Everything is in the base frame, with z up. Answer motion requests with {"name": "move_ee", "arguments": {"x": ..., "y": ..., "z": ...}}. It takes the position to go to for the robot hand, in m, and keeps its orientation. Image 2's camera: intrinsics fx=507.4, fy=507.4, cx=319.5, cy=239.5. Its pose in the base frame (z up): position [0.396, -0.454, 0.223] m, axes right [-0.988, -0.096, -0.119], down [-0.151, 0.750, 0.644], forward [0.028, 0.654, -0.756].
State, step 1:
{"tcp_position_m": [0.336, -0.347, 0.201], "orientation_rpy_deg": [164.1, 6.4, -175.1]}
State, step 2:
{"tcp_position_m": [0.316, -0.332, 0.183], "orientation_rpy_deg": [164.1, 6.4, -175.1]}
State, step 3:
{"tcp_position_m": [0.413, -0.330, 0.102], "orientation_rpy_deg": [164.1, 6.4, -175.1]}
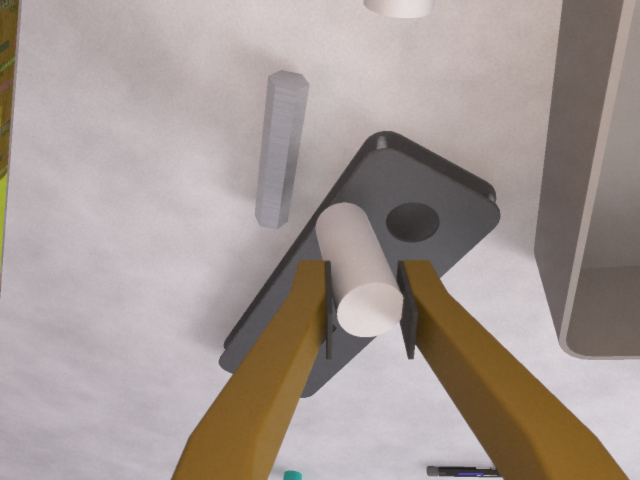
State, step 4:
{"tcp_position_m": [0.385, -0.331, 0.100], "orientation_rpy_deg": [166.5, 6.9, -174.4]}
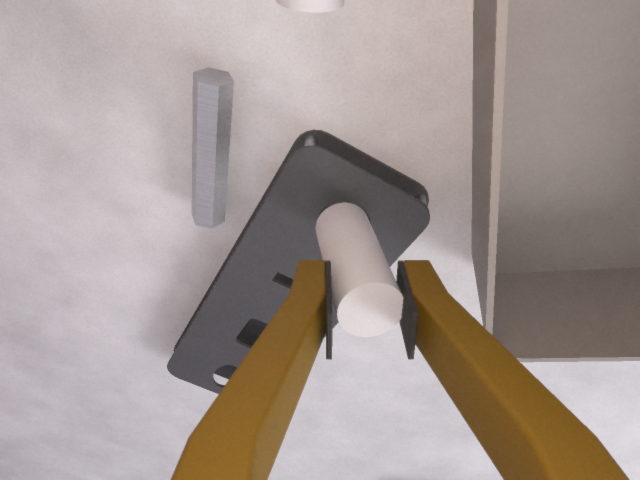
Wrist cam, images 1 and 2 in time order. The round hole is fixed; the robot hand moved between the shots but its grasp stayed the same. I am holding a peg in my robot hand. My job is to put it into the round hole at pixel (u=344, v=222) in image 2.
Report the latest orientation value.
[166.5, 6.9, -174.4]

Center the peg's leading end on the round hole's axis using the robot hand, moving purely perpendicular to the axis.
{"name": "move_ee", "arguments": {"x": 0.384, "y": -0.327, "z": 0.100}}

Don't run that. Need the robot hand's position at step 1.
[0.336, -0.347, 0.201]
